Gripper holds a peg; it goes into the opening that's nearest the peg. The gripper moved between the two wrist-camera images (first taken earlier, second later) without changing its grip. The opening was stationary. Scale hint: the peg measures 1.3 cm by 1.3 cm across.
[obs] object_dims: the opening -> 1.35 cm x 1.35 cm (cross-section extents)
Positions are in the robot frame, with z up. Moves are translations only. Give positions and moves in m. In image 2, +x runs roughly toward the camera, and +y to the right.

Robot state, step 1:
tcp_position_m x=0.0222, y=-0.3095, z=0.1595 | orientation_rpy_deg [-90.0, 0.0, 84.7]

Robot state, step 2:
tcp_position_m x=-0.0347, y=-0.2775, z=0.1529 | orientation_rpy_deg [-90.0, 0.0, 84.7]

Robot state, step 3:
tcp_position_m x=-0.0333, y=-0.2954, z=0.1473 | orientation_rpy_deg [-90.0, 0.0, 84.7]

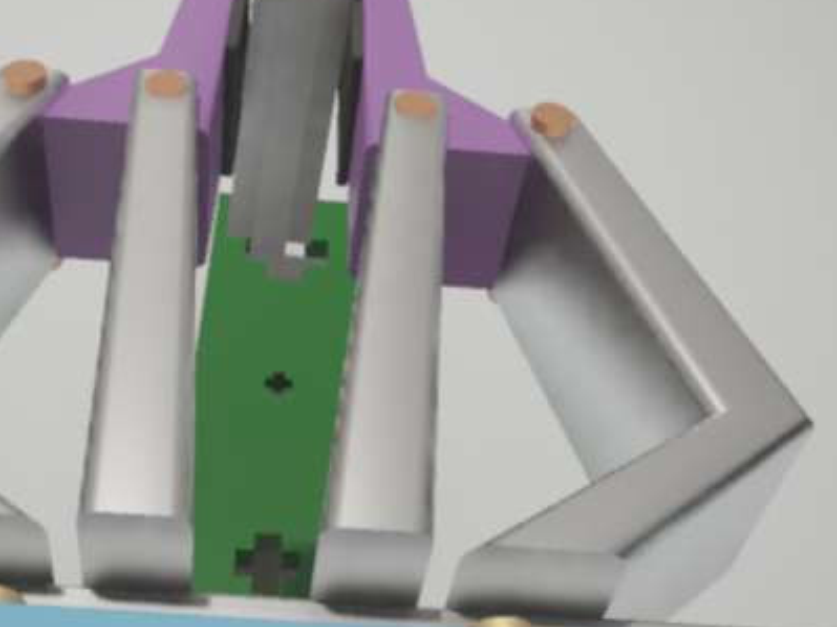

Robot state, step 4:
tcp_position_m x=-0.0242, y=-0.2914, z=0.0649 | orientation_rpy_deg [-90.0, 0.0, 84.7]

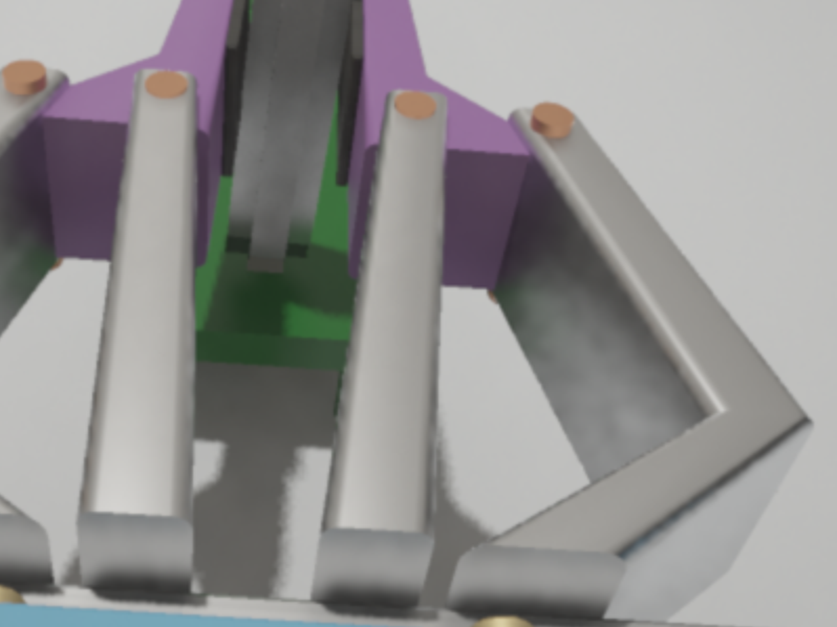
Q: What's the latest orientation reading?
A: [-90.0, 0.0, 84.7]
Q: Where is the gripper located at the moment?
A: x=-0.0242, y=-0.2914, z=0.0649
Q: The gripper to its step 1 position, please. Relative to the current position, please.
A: x=0.0464, y=-0.0181, z=0.0946
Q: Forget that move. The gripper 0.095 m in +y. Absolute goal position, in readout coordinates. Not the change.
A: x=-0.0242, y=-0.1964, z=0.0649
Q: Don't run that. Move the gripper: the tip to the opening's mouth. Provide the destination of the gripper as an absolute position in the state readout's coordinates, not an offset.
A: x=-0.0284, y=-0.2913, z=0.0581
